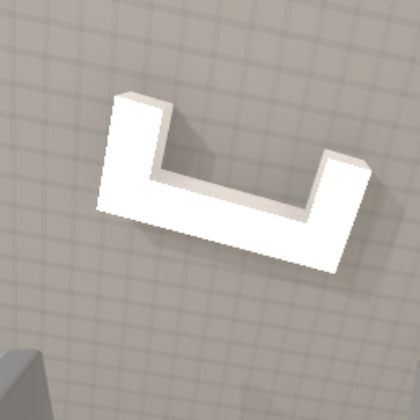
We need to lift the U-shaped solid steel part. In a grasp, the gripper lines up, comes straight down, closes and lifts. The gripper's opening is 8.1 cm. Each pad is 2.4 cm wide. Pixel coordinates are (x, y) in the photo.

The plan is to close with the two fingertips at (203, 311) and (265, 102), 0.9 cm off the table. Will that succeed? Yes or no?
Yes
